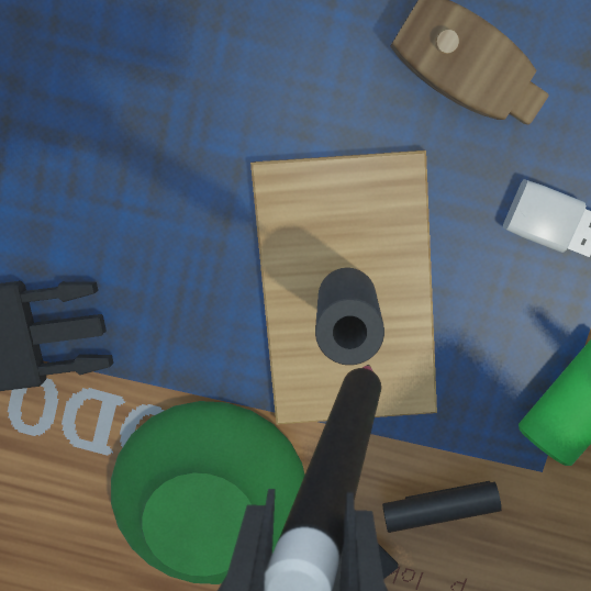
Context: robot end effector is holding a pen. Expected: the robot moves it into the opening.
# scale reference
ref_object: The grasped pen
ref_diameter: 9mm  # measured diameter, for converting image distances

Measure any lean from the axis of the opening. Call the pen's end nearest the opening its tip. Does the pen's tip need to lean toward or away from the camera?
It needs to lean toward the camera.
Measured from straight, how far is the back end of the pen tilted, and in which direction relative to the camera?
1.9°, toward the camera
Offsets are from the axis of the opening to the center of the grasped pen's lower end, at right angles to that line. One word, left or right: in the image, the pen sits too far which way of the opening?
right
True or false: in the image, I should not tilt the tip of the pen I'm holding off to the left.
False
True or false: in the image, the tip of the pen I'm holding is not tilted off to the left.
True
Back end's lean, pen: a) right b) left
b
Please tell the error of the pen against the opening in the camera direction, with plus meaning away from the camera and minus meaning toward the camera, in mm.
+1 mm
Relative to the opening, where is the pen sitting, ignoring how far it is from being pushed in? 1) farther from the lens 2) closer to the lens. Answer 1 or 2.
1
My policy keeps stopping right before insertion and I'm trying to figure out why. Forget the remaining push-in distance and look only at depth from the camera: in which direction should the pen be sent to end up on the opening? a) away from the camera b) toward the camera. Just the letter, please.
b
